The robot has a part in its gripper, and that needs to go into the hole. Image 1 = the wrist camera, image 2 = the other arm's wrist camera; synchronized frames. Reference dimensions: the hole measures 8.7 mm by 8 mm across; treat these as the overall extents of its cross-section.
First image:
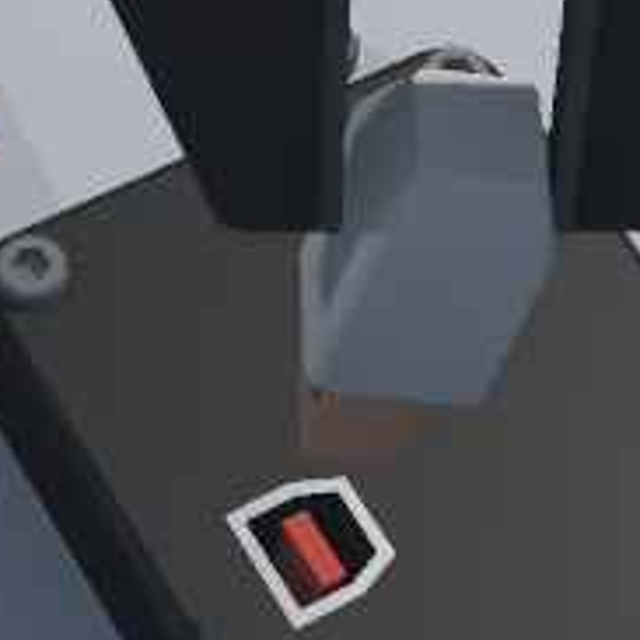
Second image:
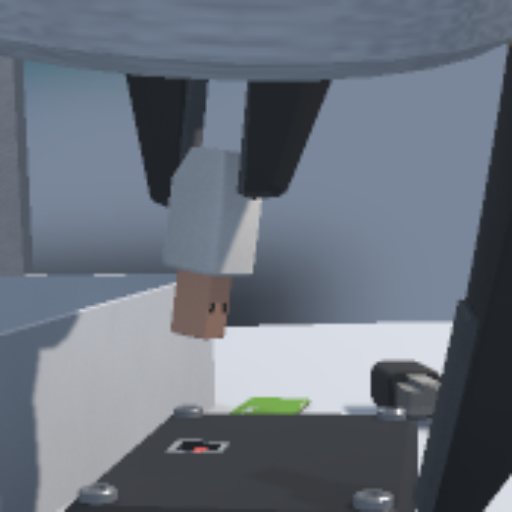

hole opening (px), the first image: (315, 543)
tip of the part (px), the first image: (348, 416)
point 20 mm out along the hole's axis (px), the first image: (340, 425)
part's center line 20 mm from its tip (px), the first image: (420, 257)
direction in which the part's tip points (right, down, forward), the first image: [-0.20, 0.61, 0.77]
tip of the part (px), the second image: (199, 335)
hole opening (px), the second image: (198, 446)
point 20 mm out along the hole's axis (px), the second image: (196, 340)
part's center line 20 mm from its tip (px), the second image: (212, 227)
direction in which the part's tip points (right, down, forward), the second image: [-0.10, 0.96, 0.27]
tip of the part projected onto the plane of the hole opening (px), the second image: (202, 446)
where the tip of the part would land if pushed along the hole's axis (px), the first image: (321, 539)
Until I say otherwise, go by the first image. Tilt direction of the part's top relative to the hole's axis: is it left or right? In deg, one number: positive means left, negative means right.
-7
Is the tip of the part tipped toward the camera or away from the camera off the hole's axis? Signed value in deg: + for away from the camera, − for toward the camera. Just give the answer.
-6
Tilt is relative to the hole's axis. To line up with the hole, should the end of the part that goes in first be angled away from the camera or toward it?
away
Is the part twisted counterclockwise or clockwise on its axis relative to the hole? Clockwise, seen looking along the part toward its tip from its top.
clockwise
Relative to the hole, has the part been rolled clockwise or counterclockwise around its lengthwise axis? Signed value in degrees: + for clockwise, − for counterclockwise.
30
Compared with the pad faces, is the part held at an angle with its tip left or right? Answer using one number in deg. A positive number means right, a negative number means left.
-12
